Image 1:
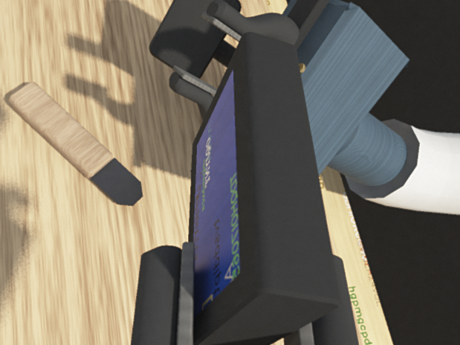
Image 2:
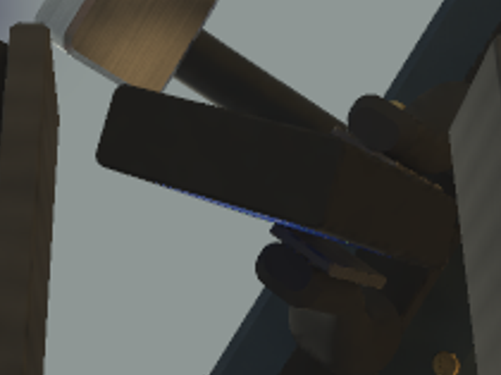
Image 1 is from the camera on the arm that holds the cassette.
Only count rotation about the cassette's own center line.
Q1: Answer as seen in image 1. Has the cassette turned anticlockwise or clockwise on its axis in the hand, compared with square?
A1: Clockwise
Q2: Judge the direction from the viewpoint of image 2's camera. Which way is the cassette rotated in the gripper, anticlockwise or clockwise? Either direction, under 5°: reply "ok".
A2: Anticlockwise
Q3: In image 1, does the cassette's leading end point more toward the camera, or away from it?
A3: Away
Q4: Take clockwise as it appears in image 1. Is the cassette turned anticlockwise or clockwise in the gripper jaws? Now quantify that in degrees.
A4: Clockwise, 18°
